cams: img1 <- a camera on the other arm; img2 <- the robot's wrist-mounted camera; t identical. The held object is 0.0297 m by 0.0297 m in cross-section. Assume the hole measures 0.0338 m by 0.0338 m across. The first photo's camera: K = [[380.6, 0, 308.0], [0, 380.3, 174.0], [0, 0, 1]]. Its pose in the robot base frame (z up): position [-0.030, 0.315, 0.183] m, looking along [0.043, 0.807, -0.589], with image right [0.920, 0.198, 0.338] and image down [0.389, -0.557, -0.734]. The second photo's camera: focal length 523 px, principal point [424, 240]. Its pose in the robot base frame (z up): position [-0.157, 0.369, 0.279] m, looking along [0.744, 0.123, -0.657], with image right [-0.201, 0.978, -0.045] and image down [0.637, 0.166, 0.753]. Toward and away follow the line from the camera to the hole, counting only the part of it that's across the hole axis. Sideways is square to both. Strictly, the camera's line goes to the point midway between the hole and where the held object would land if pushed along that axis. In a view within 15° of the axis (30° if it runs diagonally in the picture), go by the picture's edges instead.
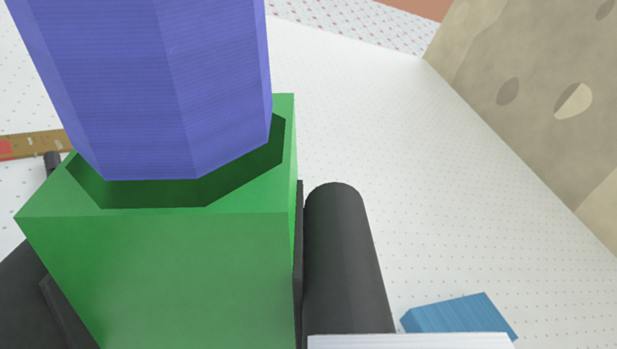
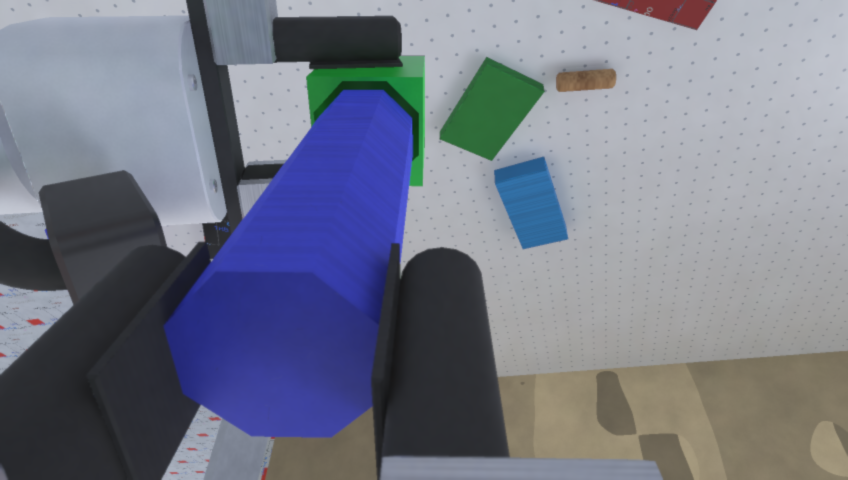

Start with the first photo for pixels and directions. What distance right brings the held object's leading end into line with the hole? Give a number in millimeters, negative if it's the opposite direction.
0
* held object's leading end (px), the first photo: [180, 124]
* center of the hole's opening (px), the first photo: [184, 141]
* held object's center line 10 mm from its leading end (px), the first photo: [165, 65]
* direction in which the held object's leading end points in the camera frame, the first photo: [0.02, 0.80, 0.60]
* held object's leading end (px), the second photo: [366, 137]
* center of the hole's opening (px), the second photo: [367, 134]
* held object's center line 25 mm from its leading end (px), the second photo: [355, 163]
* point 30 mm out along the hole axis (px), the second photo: [354, 165]
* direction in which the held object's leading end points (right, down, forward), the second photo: [0.02, -0.47, 0.88]
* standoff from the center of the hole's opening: 3 mm
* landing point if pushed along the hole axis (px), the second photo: [367, 134]
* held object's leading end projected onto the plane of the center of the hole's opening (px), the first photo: [184, 141]

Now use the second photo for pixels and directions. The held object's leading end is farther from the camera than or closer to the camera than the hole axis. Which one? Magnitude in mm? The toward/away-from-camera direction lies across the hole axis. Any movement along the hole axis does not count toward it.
0 mm

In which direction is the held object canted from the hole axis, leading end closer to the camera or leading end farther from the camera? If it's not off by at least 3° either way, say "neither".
neither

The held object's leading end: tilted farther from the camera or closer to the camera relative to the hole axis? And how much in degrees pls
0.0°
